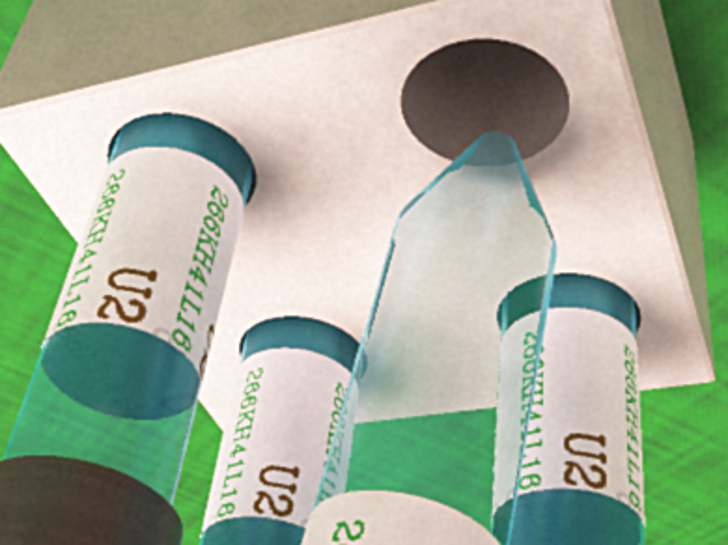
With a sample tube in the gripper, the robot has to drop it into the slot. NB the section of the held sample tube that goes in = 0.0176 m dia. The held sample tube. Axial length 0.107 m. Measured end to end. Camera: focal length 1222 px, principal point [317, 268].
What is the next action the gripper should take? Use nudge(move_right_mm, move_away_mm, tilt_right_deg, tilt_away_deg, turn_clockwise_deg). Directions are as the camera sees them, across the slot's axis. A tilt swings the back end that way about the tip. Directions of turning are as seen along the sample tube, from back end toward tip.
nudge(-1.7, -4.8, 6, 0, 0)
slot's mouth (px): [484, 105]
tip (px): [496, 145]
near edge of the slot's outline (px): [488, 38]
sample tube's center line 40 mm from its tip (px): [432, 428]
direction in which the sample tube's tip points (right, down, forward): [0.24, -0.73, 0.64]
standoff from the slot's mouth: 1.4 mm
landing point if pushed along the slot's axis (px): [497, 137]
